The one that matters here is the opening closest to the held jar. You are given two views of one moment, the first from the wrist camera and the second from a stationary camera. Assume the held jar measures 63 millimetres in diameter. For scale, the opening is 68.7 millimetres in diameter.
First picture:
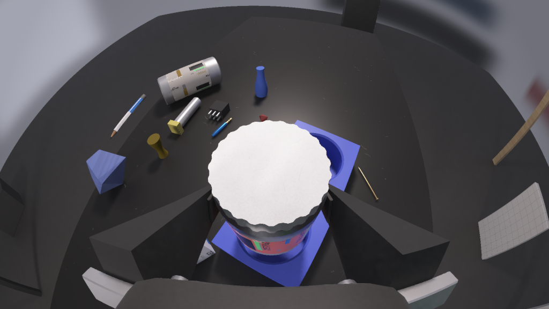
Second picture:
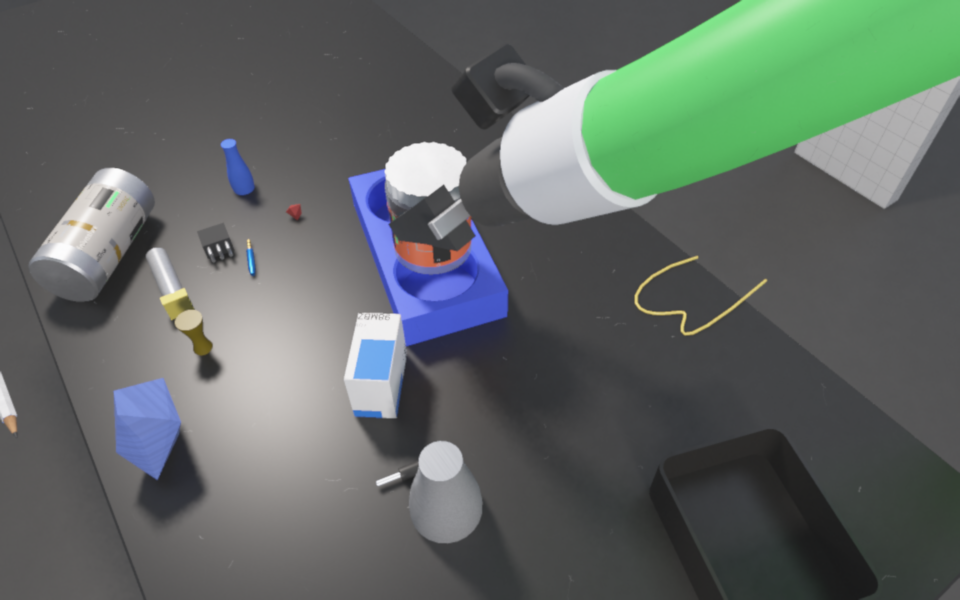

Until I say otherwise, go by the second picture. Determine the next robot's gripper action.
It's lined up and straight, so guide it straight in.
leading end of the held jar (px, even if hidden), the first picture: (271, 218)
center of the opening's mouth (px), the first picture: (273, 227)
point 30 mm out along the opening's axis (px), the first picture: (273, 216)
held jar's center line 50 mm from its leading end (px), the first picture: (270, 192)
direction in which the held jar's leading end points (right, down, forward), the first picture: [0.00, 0.59, 0.81]
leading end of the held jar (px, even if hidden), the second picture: (433, 247)
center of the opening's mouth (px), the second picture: (436, 268)
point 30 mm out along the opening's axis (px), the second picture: (434, 242)
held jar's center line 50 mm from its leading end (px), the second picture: (429, 200)
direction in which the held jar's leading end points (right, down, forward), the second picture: [0.01, 0.64, 0.77]
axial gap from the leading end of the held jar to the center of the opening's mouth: 26 mm
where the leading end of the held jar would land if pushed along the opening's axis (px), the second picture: (435, 269)
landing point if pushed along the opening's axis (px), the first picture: (271, 227)
